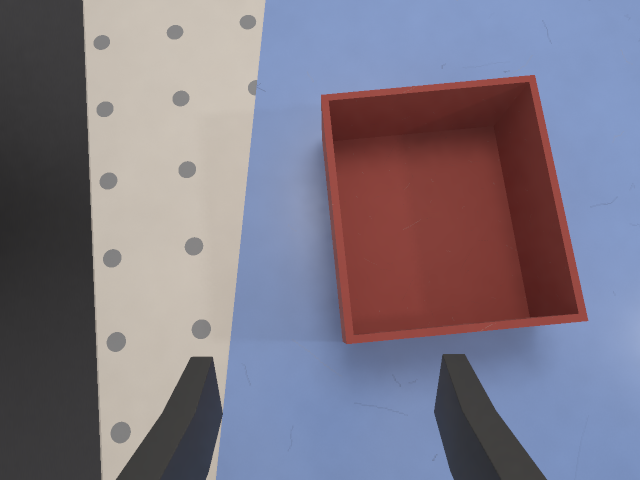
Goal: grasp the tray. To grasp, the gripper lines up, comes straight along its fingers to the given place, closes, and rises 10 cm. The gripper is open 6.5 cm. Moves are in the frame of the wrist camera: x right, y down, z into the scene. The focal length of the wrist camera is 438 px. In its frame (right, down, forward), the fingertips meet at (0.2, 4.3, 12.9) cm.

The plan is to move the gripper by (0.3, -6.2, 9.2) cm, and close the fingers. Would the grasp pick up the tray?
No
